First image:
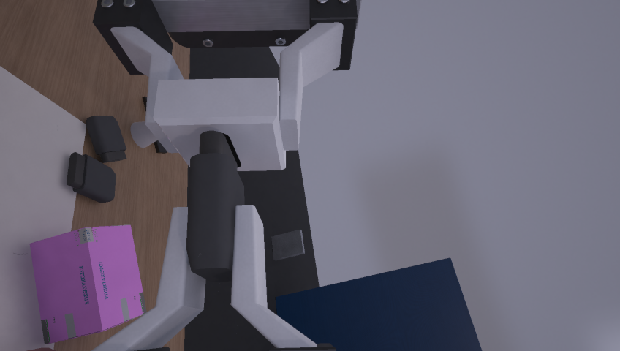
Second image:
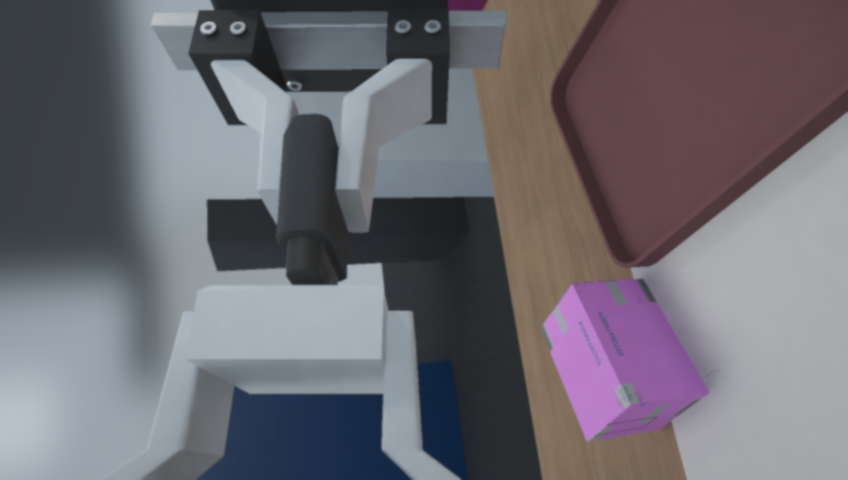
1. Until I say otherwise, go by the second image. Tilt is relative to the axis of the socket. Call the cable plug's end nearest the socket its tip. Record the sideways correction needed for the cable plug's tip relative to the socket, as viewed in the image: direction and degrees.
Left, 3.1°
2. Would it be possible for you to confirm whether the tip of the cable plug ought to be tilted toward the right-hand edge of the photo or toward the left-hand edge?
It ought to be tilted toward the left-hand edge.
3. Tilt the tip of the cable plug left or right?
Left
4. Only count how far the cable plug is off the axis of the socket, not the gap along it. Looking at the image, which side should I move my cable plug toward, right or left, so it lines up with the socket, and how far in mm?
Right, 2 mm
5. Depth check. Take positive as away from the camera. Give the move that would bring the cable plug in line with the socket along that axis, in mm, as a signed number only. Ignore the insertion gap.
+7
